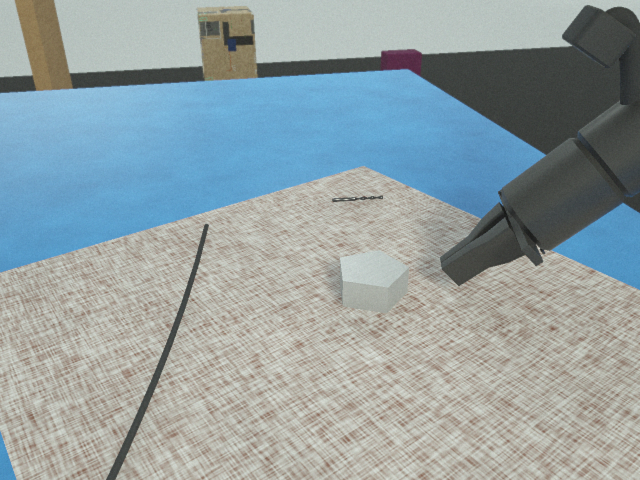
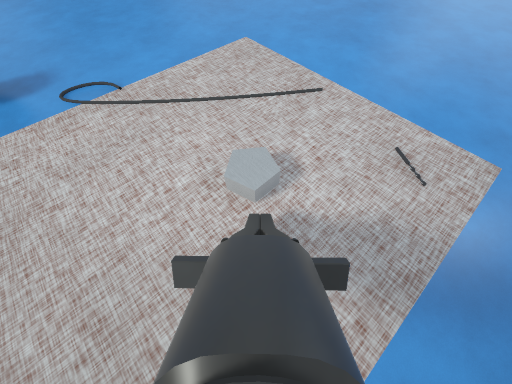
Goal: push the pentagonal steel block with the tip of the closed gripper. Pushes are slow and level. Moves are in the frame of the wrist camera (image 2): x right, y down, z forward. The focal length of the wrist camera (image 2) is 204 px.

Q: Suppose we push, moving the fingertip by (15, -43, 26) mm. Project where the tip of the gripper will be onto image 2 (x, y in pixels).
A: (275, 175)

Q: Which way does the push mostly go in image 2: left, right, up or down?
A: up

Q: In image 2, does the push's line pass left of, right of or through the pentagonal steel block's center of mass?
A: Right of it

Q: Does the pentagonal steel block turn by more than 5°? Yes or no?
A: Yes
